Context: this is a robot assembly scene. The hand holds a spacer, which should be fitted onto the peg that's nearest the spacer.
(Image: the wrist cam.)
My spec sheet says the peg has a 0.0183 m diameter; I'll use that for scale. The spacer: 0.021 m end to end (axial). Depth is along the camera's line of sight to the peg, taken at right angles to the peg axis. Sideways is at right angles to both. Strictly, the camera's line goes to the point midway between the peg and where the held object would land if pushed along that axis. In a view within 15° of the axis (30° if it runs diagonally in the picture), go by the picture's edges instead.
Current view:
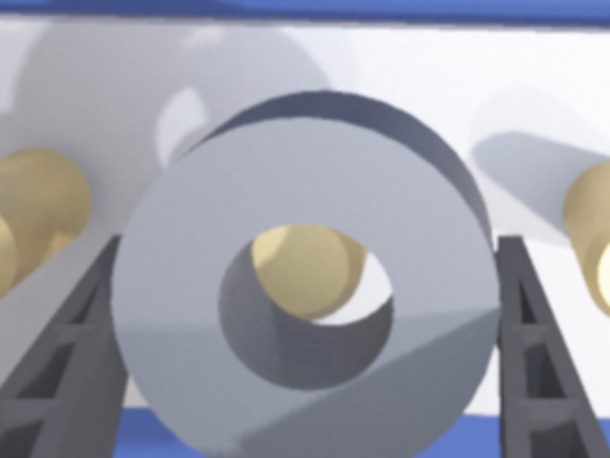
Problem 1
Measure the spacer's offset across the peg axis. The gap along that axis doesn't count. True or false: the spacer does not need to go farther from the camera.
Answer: False
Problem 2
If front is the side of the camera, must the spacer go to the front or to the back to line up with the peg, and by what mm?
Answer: To the back, 6 mm.
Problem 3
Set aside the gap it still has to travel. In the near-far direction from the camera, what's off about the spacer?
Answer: It's too near the camera.
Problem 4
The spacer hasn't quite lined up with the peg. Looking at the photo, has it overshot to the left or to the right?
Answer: It has overshot to the right.
